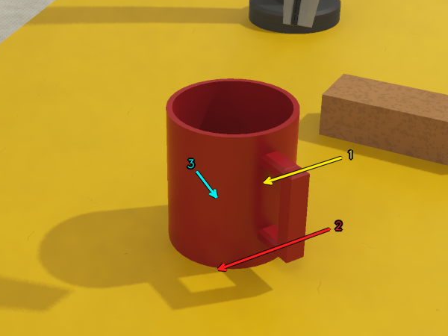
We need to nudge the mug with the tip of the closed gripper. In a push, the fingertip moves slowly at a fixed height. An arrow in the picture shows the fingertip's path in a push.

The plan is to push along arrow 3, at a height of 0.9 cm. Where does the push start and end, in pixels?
From (197, 171) to (216, 196)

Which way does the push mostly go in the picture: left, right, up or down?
down

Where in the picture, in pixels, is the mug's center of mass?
(236, 185)

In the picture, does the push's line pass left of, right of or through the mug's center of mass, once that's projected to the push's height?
Through it

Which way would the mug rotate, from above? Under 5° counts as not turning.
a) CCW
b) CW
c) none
c
